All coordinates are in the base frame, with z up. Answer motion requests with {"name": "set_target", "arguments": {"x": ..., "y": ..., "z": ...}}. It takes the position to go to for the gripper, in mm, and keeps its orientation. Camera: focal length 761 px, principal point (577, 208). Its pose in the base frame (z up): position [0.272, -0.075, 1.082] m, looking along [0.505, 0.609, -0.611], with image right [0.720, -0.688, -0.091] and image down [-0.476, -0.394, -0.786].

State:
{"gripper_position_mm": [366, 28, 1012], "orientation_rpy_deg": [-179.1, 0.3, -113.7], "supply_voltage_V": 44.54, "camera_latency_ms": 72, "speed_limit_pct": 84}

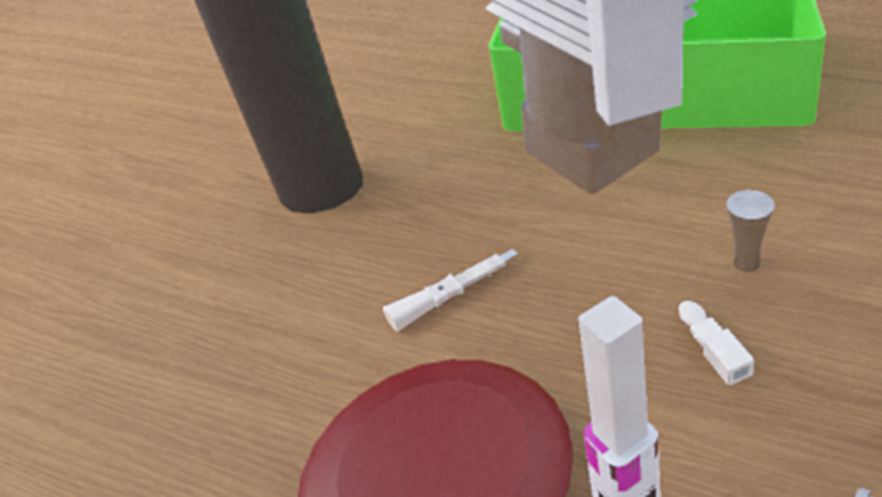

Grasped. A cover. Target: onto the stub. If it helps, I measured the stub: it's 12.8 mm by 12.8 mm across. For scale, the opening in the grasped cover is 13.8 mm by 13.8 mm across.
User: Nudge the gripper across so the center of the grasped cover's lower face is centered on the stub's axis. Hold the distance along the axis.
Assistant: {"name": "set_target", "arguments": {"x": 366, "y": 28, "z": 1012}}

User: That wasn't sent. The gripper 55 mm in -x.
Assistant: {"name": "set_target", "arguments": {"x": 311, "y": 28, "z": 1012}}
